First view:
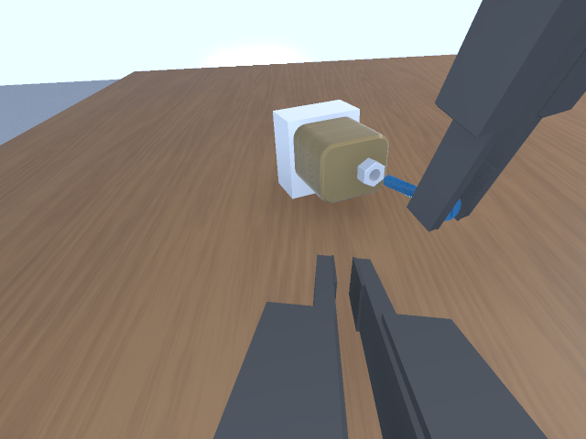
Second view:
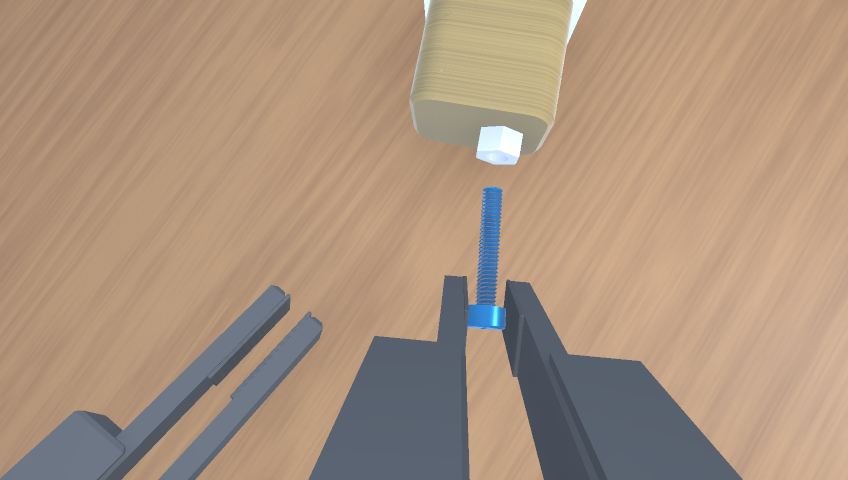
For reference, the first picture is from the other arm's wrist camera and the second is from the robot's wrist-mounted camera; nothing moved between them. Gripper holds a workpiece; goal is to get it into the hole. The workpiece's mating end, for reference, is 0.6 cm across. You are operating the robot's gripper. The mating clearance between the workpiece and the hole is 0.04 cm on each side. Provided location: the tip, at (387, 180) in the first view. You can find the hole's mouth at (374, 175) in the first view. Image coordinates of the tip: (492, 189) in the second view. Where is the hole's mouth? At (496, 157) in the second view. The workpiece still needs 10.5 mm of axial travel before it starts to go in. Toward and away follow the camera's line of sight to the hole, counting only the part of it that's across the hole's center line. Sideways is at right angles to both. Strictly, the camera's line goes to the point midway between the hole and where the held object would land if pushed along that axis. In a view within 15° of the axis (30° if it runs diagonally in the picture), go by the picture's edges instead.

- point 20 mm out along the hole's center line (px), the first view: (397, 191)
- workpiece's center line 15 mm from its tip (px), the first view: (408, 189)
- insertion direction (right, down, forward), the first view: [-0.39, -0.50, 0.77]
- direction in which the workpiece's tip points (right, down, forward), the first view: [-0.47, -0.40, 0.79]
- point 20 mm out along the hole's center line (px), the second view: (485, 222)
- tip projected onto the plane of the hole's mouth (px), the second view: (498, 156)
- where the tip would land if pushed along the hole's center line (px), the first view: (375, 172)
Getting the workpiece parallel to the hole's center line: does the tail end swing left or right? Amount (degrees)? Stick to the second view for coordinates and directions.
left, 6 degrees
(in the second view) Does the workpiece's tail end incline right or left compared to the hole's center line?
right
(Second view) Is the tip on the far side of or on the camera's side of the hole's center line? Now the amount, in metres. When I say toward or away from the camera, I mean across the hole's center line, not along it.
camera's side, 0.0016 m
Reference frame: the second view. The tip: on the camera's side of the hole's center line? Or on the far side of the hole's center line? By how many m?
camera's side, 0.0016 m
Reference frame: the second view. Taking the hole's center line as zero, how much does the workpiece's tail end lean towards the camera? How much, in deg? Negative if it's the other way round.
5
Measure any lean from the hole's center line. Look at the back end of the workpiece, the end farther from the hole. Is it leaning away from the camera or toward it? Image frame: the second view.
Toward it
